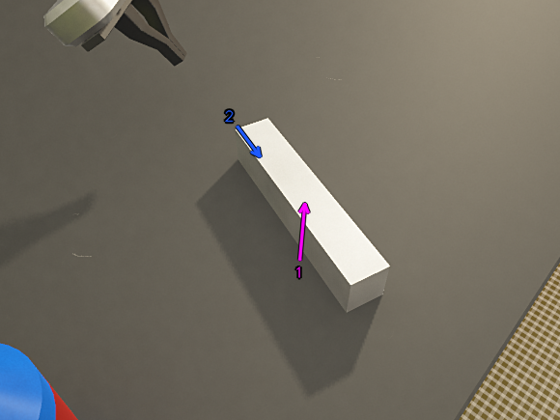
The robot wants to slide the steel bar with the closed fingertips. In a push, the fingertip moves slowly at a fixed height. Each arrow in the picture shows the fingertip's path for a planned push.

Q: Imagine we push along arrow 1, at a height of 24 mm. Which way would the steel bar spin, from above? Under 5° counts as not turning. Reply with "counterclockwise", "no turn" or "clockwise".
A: counterclockwise
